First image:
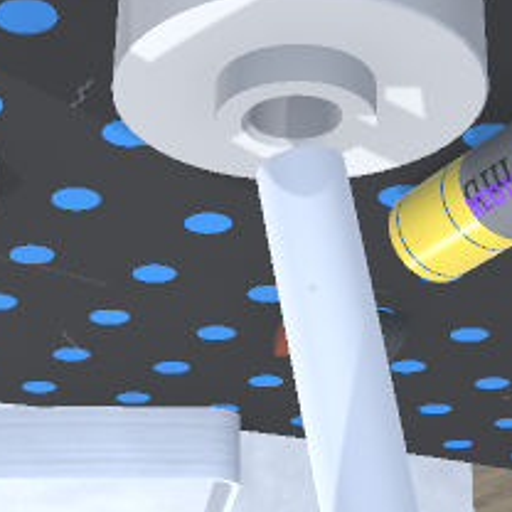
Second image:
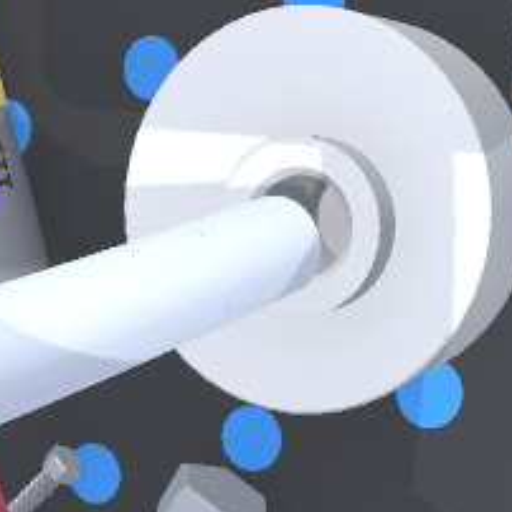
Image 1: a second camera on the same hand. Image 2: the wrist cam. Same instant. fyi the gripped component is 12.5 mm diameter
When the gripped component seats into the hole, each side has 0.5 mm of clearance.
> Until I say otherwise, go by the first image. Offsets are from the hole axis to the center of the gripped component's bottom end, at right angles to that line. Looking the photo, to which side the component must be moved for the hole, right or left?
Left

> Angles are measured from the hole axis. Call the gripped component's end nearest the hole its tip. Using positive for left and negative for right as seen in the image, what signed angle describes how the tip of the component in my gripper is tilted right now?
10°

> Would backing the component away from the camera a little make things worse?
No
